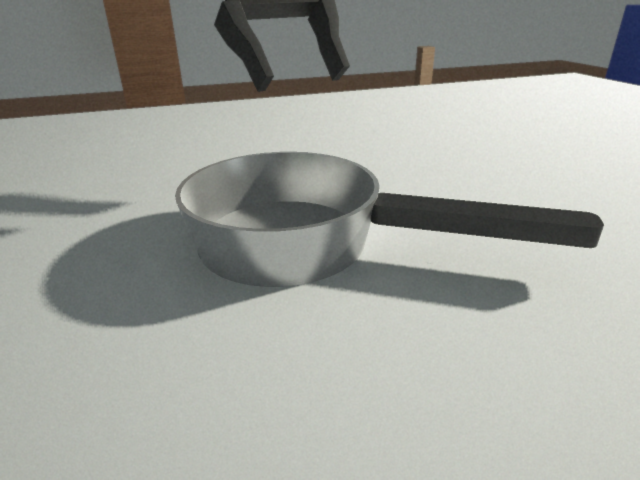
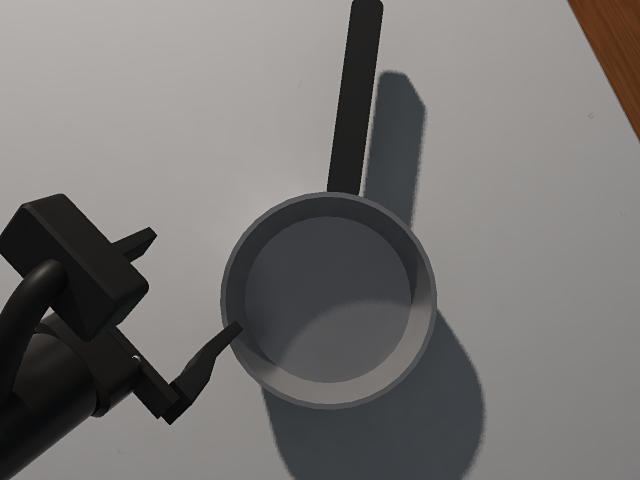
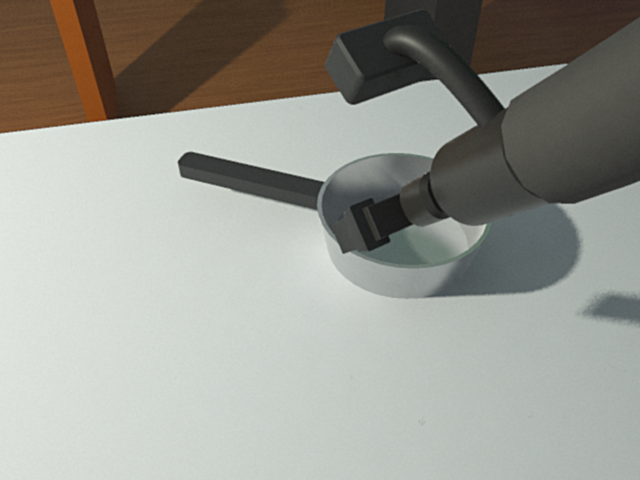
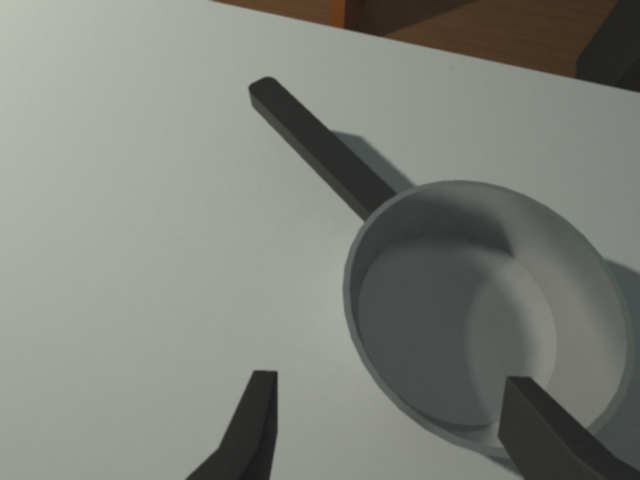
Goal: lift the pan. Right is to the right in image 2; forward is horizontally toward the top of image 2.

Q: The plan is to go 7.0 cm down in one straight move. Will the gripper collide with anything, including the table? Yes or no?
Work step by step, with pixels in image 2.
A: Path of the gripper's tip: (187, 287) to (206, 288)
Height above the table: 10.2 cm to 3.2 cm
After 5.2 cm, a finger hits the pan at (231, 336).
Answer: Yes
